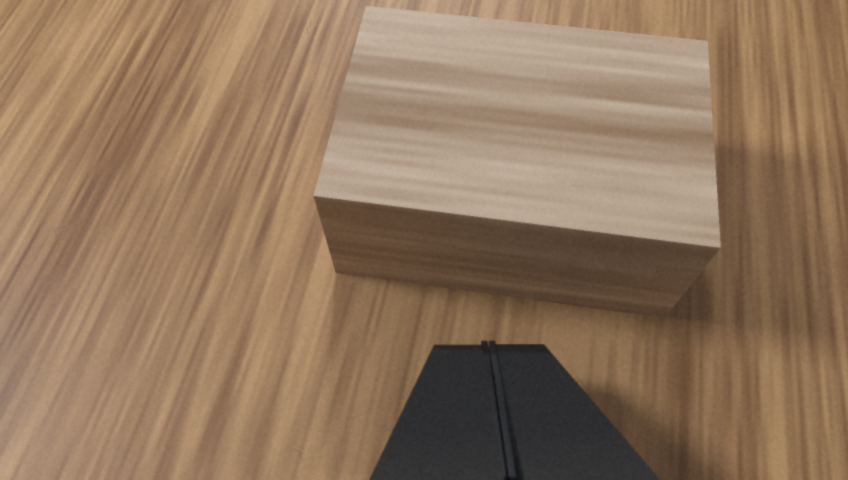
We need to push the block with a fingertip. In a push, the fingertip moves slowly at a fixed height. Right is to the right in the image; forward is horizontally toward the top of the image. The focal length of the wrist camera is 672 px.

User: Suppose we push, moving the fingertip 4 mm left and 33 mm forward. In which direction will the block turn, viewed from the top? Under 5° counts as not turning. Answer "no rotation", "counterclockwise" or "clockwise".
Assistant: clockwise
